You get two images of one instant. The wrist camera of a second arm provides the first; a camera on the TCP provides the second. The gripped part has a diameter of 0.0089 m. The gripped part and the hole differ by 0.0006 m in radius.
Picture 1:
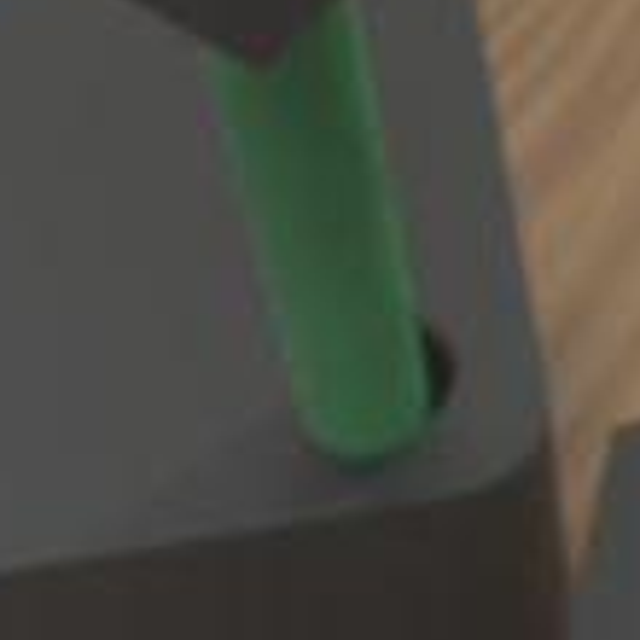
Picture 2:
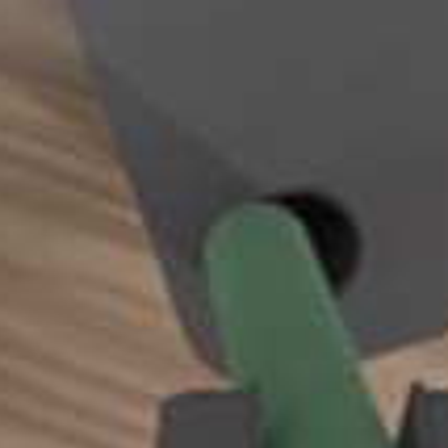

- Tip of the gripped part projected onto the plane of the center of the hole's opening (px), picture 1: (367, 410)
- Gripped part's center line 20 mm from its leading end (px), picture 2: (279, 326)
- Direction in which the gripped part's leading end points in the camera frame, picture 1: [-0.02, 0.60, 0.80]
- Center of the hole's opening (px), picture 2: (296, 250)
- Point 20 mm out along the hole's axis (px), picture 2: (323, 324)
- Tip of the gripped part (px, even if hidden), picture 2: (256, 250)
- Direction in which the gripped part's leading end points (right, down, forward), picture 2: [0.00, -0.33, 0.94]
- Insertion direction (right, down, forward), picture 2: [0.01, -0.33, 0.95]
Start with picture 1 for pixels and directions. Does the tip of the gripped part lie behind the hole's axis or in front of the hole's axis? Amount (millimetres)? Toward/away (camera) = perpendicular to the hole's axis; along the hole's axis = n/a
3 mm in front
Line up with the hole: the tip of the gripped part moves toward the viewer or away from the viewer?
Away
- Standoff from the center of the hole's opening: 0 mm
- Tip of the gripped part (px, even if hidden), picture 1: (367, 409)
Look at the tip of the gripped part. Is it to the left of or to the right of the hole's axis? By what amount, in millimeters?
2 mm left
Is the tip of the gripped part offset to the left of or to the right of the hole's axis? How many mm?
2 mm left
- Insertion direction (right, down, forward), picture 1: [0.00, 0.59, 0.81]
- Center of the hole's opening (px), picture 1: (380, 371)
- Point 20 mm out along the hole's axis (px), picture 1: (337, 188)
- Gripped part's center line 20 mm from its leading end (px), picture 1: (324, 225)
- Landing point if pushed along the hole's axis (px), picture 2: (255, 249)
